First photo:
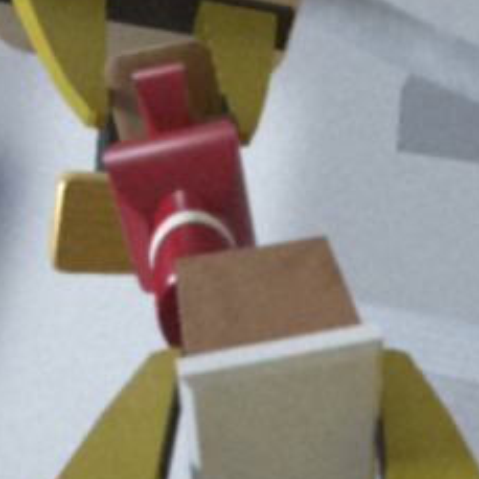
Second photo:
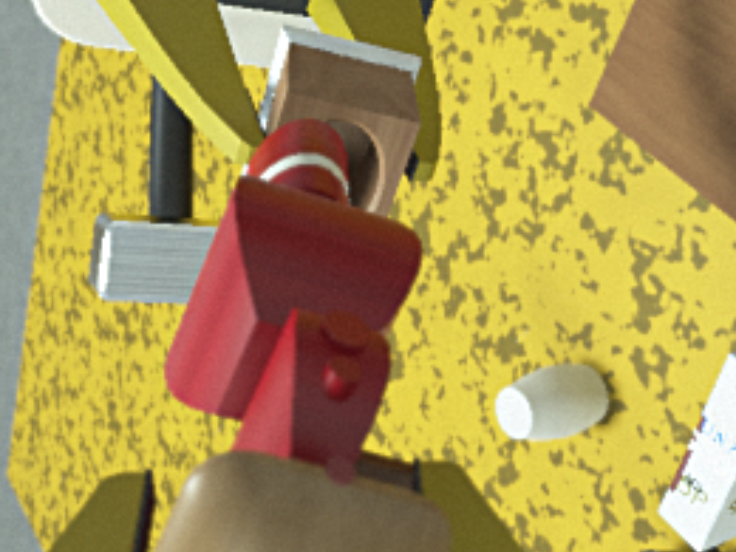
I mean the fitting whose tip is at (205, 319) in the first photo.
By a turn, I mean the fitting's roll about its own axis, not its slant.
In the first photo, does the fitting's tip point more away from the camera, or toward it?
Toward
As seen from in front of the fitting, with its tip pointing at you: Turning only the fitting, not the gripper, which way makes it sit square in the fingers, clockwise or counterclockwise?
Clockwise
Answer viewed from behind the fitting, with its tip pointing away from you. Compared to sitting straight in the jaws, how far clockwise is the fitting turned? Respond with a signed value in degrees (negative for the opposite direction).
23
